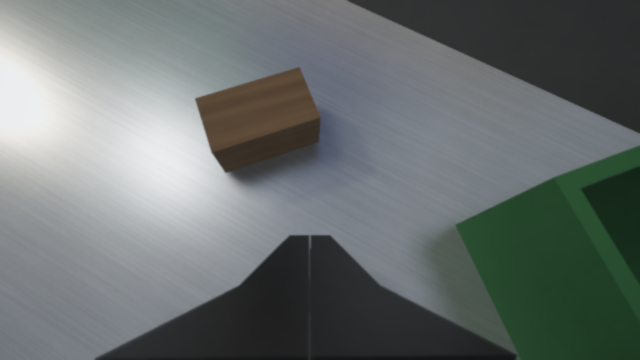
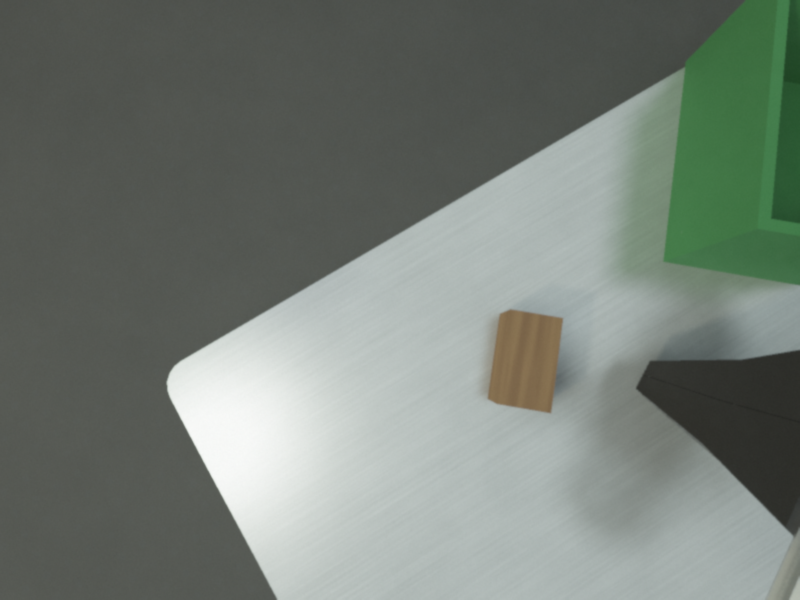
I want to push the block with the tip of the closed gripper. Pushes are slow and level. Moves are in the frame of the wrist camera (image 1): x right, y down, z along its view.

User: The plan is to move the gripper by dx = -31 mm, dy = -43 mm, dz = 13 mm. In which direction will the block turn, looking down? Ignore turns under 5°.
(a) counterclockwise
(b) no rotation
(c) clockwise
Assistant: c

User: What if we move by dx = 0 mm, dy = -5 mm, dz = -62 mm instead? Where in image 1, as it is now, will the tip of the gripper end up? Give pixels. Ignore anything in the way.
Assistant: [296, 315]

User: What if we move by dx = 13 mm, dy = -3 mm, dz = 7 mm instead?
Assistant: [349, 241]
